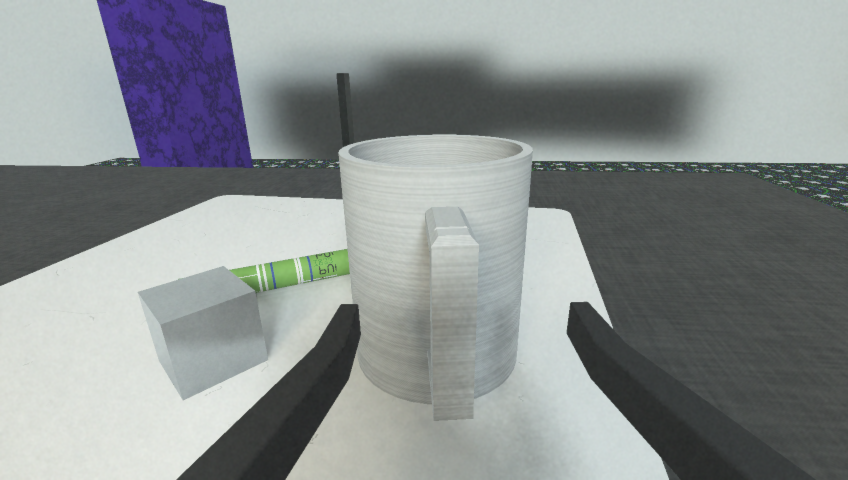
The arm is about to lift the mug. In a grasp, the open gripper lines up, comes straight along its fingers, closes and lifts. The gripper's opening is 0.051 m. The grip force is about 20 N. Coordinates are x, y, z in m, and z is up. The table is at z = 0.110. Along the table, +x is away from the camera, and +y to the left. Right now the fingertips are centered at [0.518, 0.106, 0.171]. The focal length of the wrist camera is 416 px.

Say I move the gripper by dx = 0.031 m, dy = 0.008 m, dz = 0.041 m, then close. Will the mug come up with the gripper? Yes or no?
No

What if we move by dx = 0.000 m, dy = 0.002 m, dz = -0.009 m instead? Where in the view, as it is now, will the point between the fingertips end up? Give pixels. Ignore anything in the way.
[455, 351]
